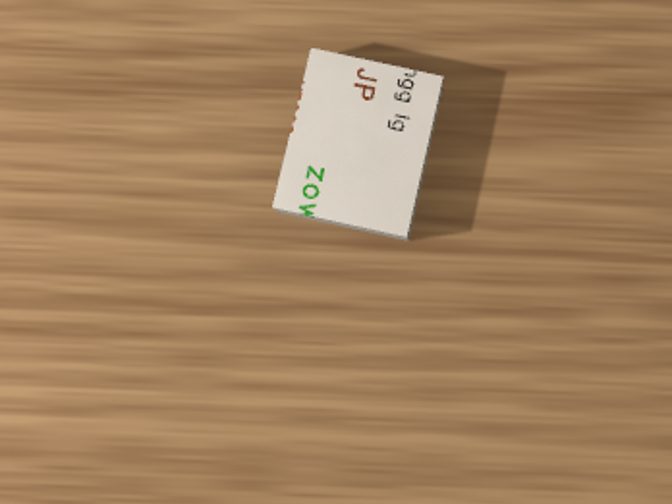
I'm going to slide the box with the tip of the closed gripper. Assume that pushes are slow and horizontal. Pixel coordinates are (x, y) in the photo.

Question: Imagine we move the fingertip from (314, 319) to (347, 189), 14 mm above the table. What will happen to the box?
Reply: It slides along with almost no turn.
